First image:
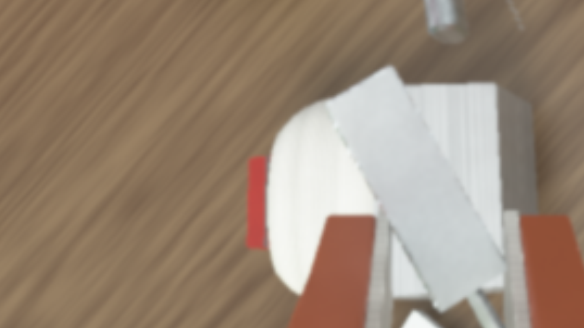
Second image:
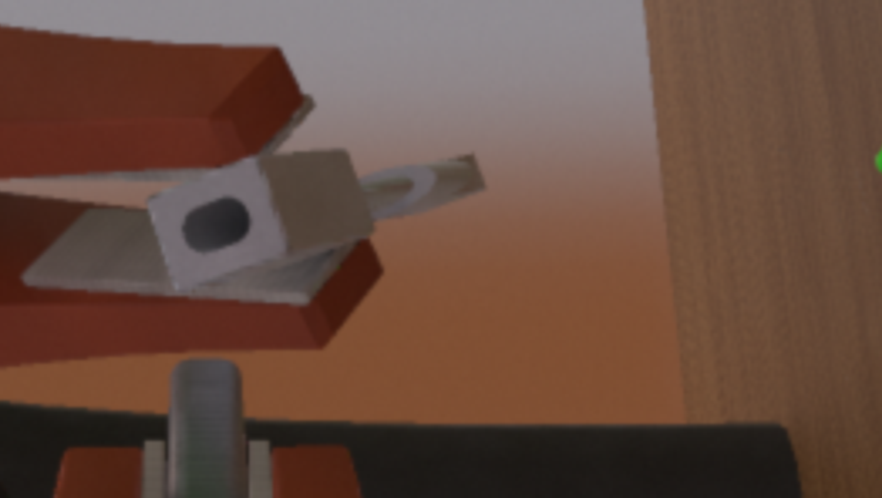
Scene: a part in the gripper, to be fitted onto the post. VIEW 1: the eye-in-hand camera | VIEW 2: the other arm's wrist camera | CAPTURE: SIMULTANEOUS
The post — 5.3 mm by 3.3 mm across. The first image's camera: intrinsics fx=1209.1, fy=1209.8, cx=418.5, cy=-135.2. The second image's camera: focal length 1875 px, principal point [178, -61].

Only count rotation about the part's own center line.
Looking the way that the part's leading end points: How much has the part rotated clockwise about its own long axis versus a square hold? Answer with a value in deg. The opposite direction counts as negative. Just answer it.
5
